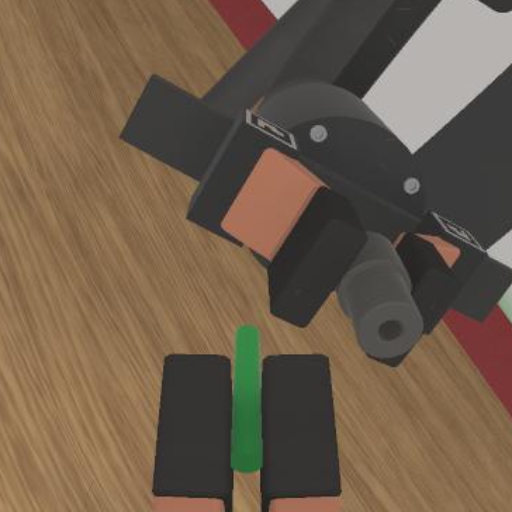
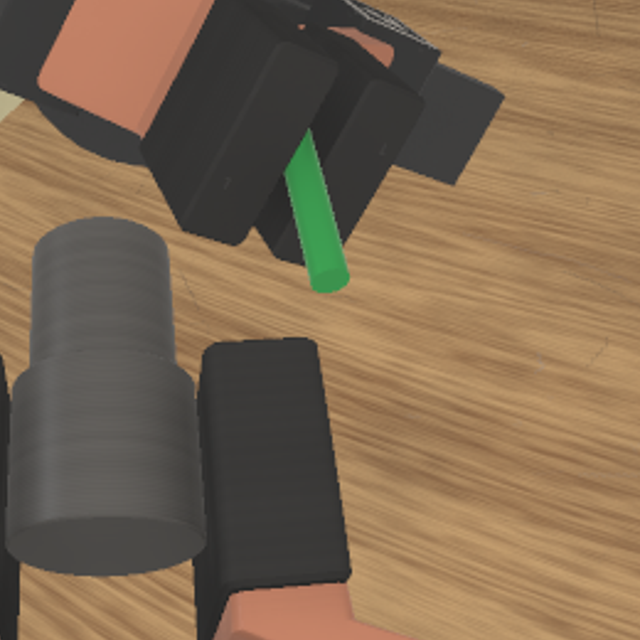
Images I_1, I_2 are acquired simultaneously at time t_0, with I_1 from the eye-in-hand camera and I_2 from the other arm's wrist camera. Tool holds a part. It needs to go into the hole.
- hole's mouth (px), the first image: [390, 331]
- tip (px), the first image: [247, 334]
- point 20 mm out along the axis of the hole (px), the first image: [415, 395]
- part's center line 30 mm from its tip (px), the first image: [246, 457]
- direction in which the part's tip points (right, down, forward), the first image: [0.00, -0.27, 0.96]
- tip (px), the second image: [330, 281]
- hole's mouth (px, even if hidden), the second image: [100, 255]
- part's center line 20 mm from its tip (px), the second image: [298, 155]
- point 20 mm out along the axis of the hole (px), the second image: [97, 110]
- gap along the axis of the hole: 3.1 mm
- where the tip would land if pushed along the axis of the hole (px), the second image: [334, 304]
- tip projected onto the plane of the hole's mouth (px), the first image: [247, 325]
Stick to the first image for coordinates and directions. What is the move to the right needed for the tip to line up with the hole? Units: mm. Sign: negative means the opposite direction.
+26.7
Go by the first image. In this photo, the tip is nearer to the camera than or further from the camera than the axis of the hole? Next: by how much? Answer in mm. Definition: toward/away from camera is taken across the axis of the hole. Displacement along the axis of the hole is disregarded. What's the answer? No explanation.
nearer, 8.4 mm
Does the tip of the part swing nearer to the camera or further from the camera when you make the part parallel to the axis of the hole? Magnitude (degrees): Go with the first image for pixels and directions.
further, 4°
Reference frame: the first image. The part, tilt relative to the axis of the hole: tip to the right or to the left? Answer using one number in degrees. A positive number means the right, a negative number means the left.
+1
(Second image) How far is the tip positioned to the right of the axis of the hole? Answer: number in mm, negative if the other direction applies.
+23.6
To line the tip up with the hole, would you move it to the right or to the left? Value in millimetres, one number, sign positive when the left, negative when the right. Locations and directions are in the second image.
+23.6
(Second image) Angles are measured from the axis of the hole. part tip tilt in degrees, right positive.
2
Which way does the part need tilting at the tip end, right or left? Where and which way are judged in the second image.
Left
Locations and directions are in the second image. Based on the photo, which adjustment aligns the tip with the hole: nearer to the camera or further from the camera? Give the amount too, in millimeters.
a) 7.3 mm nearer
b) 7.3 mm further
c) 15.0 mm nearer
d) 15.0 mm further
c
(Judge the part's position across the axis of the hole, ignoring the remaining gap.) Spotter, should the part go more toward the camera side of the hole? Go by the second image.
Yes
